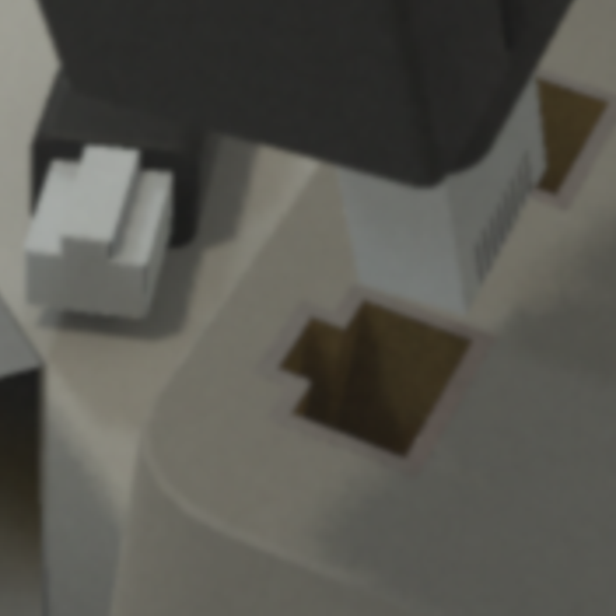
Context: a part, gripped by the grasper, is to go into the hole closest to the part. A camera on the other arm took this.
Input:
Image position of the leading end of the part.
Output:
[453, 227]
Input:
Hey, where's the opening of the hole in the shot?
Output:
[383, 377]
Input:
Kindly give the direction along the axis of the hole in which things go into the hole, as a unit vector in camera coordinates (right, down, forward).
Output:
[-0.10, 0.81, 0.58]
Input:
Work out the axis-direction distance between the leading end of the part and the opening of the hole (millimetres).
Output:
12 mm
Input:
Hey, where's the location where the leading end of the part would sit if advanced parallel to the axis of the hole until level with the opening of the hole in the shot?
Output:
[418, 380]
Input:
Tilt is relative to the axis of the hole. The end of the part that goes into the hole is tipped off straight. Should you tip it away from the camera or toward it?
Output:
toward
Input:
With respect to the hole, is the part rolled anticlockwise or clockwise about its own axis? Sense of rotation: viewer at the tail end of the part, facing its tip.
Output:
clockwise
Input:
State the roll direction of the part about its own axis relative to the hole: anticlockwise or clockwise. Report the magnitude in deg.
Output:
clockwise, 4 degrees
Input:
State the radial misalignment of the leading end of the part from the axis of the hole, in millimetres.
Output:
2 mm
